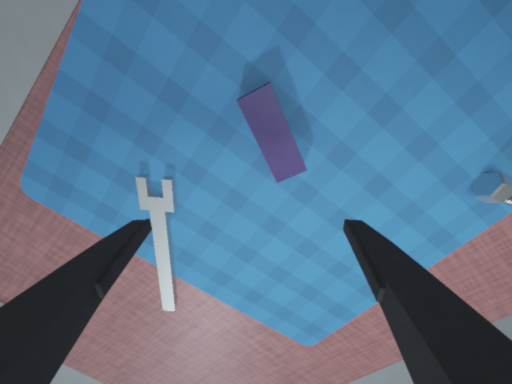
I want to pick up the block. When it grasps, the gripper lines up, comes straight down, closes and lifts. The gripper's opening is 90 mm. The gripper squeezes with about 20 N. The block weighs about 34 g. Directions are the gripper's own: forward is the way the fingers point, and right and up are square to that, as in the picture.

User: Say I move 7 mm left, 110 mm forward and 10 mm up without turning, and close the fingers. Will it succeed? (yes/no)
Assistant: yes

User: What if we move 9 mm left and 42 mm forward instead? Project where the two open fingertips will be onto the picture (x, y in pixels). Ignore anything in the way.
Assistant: (165, 186) and (310, 185)

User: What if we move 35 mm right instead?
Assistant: (225, 223) and (422, 224)
